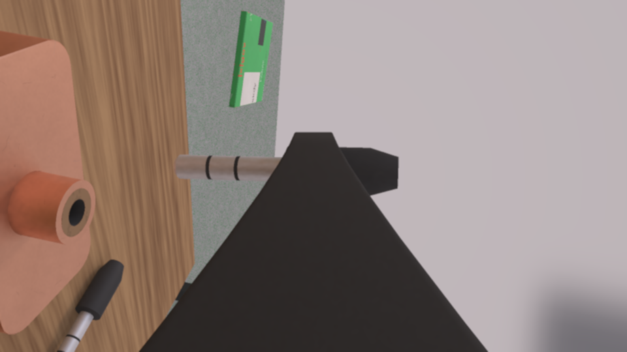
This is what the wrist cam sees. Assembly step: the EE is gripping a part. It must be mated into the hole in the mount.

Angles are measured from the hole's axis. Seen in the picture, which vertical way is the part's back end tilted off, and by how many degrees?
Up, 9°
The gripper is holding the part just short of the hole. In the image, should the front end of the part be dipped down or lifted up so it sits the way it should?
up
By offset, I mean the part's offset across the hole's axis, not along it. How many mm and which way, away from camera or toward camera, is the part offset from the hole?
6.6 mm away from the camera.
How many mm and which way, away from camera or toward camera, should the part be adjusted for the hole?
6.6 mm toward the camera.
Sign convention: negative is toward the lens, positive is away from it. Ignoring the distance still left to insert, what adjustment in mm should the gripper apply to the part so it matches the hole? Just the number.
-6.6
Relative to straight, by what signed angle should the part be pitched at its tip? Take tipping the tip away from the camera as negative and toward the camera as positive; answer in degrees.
+4°
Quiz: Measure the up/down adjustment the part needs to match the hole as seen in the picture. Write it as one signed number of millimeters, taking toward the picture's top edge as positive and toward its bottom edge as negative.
-16.7 mm
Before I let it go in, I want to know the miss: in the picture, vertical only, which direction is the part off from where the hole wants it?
Up
